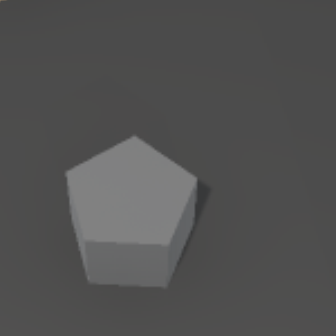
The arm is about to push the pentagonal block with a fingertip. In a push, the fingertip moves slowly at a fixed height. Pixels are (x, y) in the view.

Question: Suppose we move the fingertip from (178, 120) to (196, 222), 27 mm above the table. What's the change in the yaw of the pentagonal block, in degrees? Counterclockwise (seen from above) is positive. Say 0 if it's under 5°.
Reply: -25
